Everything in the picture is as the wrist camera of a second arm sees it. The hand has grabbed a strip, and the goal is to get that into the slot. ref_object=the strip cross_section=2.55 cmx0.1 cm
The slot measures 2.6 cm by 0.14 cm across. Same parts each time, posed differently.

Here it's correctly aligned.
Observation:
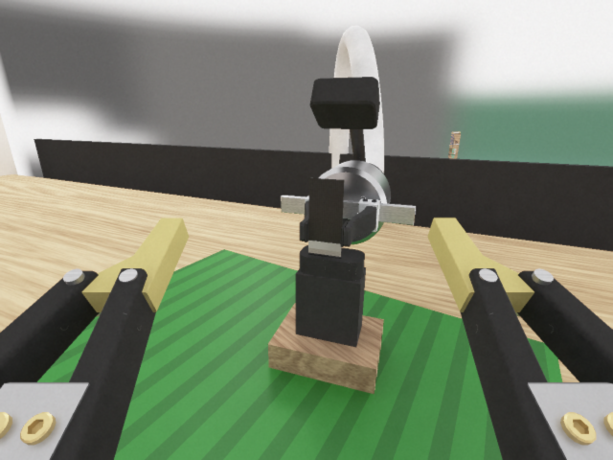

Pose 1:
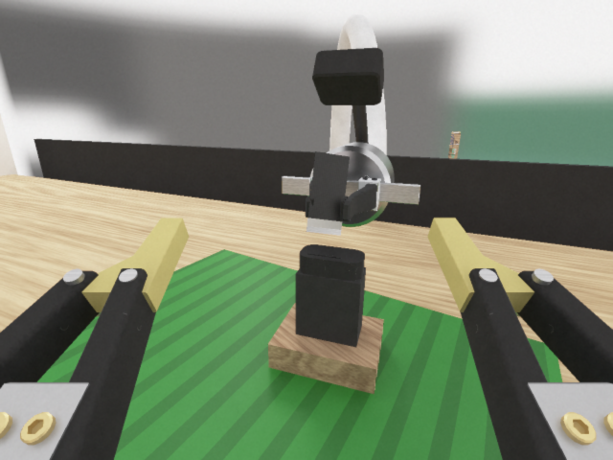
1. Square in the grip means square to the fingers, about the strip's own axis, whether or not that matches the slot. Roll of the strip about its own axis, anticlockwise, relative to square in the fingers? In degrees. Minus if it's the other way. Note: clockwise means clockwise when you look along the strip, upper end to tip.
26

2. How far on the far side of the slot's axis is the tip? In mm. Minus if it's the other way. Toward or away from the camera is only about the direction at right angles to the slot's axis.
-6

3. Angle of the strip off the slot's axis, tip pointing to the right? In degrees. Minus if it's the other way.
-5

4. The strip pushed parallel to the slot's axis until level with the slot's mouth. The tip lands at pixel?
[322, 259]

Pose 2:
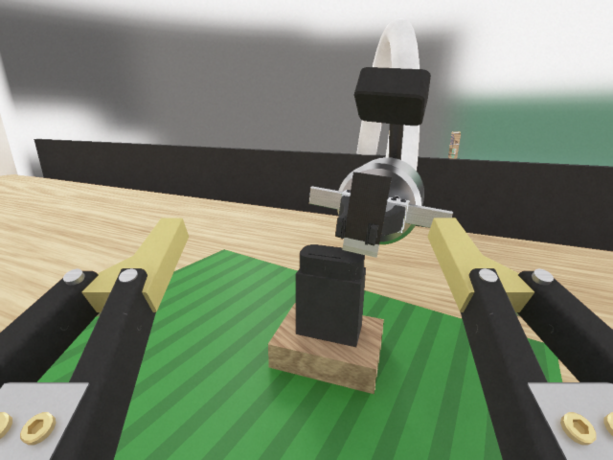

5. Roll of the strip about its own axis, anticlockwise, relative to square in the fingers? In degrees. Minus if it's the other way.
2

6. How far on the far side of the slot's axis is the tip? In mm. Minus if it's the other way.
-8

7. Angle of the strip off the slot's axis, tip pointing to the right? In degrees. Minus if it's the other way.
-5

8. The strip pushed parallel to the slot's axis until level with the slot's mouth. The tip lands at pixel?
[358, 262]

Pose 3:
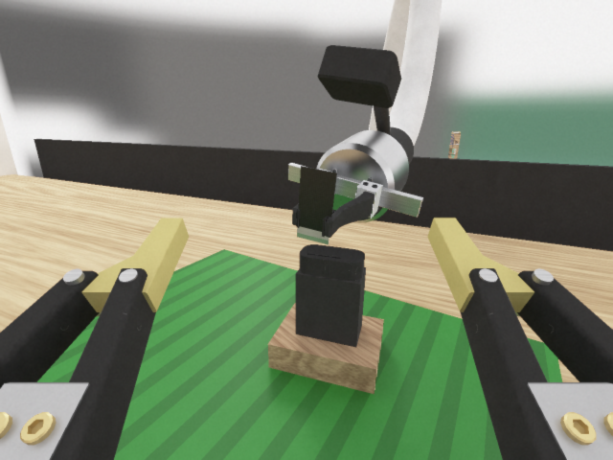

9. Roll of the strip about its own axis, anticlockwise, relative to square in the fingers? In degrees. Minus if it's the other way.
9

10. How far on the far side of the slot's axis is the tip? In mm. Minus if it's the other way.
4

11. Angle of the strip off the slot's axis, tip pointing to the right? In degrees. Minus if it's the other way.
-4

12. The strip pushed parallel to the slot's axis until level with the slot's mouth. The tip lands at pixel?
[312, 253]

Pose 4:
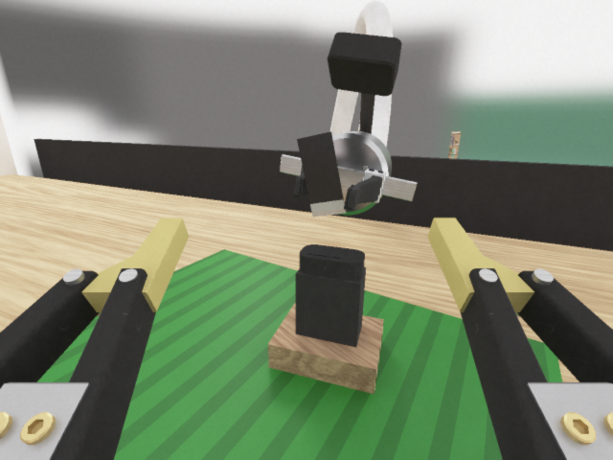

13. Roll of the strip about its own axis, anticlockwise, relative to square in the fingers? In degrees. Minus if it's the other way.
0

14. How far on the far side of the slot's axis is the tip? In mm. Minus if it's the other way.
3

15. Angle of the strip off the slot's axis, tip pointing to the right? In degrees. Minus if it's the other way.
12

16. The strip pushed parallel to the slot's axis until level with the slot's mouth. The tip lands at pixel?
[327, 254]

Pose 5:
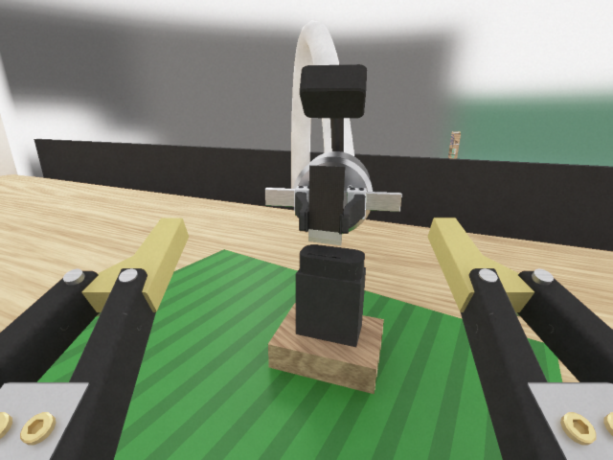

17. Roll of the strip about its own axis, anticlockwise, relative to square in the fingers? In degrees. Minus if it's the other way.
-9

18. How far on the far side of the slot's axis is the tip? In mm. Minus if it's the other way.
0

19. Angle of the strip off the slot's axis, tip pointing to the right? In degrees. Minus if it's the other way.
0

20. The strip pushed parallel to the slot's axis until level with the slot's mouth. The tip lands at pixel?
[324, 256]

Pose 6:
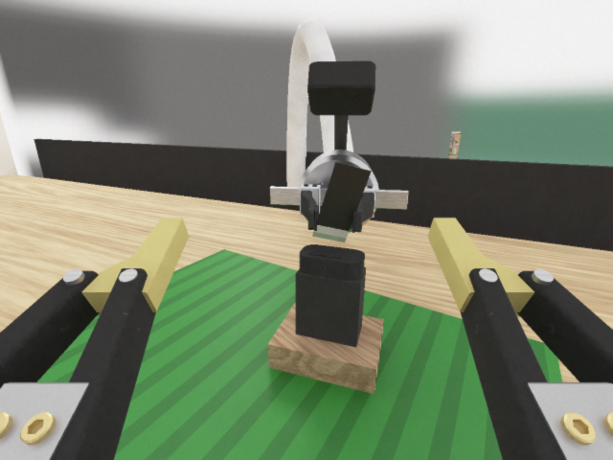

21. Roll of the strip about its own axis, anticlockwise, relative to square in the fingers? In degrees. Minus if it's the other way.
11

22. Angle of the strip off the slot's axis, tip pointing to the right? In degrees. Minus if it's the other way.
-15

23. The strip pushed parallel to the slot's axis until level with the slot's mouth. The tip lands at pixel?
[328, 256]

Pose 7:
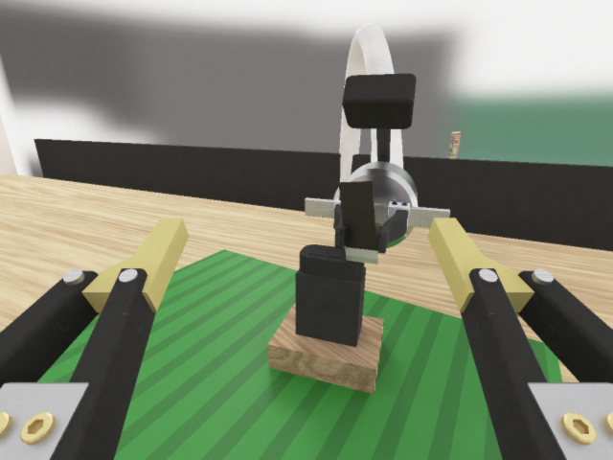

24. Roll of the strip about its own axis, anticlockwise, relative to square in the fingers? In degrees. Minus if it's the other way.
-20

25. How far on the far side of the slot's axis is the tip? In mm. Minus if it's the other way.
-12

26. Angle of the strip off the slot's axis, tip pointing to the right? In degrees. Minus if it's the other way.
8

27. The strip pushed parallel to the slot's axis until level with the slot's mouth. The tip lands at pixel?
[361, 264]
